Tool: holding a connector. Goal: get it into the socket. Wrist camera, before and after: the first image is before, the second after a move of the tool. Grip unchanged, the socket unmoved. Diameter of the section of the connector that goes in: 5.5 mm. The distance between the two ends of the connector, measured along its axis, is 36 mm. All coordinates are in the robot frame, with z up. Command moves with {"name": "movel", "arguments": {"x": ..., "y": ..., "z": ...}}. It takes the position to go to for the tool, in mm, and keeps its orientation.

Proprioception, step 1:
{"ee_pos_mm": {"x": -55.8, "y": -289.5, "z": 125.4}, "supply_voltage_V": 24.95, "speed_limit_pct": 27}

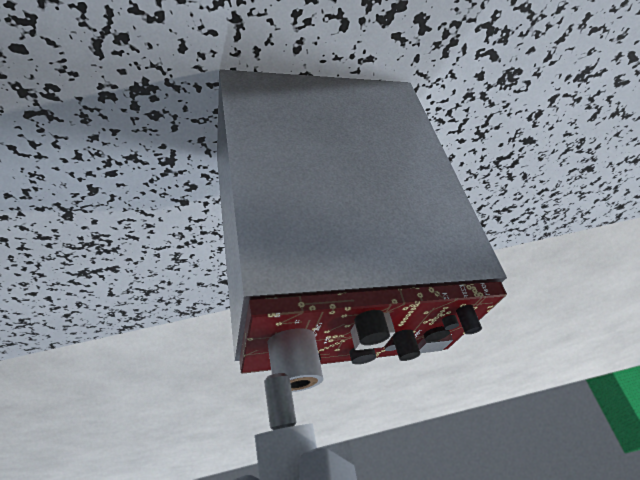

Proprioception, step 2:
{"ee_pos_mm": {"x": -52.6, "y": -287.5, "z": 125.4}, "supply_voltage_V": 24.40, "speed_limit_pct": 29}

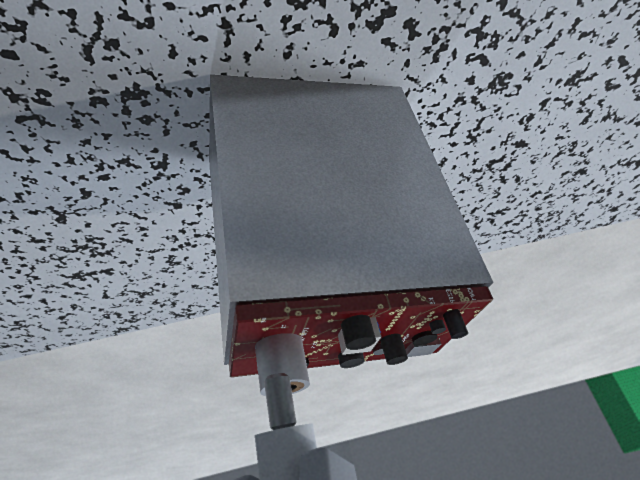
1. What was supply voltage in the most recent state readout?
24.40 V

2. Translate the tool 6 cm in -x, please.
{"name": "movel", "arguments": {"x": -112.6, "y": -287.5, "z": 125.4}}

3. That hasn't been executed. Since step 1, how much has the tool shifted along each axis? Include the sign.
{"x": 3.2, "y": 2.0, "z": 0.0}
